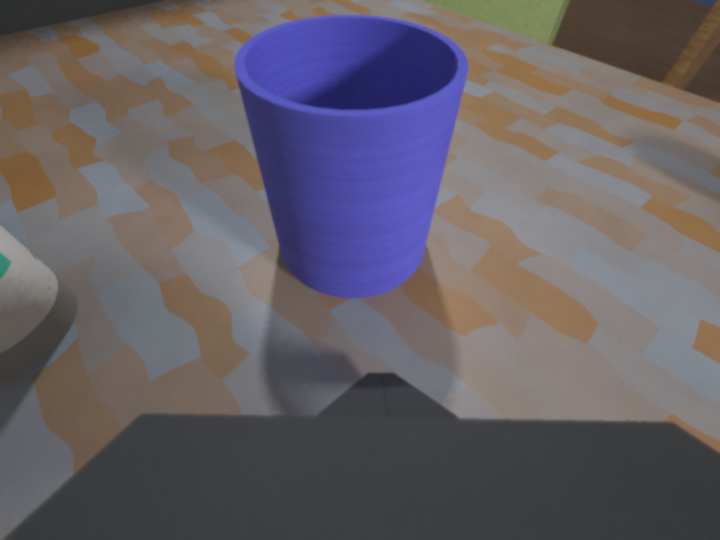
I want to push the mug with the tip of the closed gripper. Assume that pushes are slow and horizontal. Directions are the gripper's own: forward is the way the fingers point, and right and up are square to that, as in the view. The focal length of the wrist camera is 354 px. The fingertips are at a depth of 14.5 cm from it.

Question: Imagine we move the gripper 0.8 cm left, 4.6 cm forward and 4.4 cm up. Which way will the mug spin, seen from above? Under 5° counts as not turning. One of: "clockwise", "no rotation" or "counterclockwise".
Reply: no rotation

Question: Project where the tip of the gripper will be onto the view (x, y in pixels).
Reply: (362, 261)

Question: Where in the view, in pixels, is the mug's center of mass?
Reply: (353, 172)

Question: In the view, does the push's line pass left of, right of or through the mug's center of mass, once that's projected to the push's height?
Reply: Through it
